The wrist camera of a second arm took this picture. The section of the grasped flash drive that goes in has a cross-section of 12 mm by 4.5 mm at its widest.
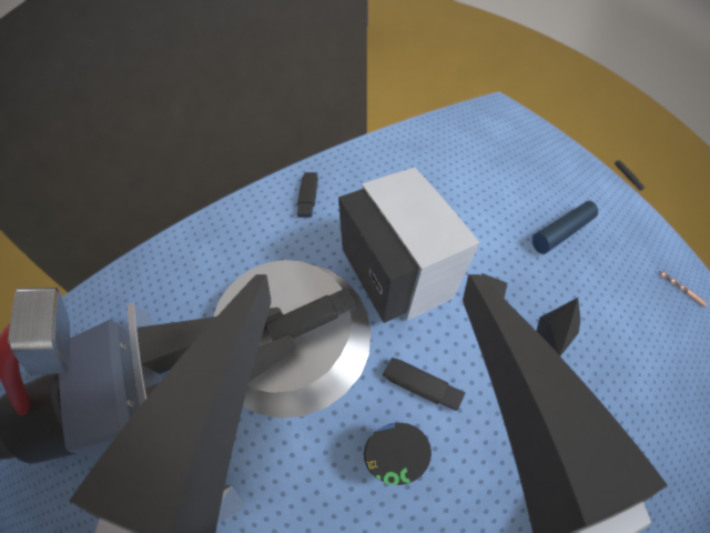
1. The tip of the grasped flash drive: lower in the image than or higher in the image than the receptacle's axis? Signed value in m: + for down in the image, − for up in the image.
+0.0027
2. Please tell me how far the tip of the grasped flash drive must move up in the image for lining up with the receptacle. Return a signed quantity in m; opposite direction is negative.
+0.0027
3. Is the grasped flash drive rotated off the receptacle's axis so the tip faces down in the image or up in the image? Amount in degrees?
2° up
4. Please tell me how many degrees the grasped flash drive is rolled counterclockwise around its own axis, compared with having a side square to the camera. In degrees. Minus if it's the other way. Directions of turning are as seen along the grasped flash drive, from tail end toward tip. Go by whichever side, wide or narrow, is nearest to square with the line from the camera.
+26
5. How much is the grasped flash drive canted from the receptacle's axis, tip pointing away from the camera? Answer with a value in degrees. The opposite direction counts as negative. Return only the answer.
-4
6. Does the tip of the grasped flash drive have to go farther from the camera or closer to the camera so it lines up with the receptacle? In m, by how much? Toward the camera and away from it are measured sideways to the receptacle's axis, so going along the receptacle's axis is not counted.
Unclear from this view: probably between 0.0140 m closer and 0.0040 m closer. I'd look again from closer, or from another side.
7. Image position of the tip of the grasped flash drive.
(352, 296)
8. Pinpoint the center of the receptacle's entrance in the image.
(375, 281)
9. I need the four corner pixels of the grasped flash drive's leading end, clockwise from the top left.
(347, 286), (356, 303), (357, 307), (348, 290)
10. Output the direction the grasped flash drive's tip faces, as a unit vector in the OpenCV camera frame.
[0.90, -0.41, 0.14]
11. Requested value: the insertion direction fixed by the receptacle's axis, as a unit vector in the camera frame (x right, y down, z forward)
[0.90, -0.37, 0.22]
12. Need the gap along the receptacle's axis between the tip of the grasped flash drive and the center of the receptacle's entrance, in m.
0.0142
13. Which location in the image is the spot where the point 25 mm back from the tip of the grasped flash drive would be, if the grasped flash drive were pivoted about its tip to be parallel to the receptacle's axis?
(310, 314)
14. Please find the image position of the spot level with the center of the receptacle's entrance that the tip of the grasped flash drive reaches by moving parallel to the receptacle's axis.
(375, 287)
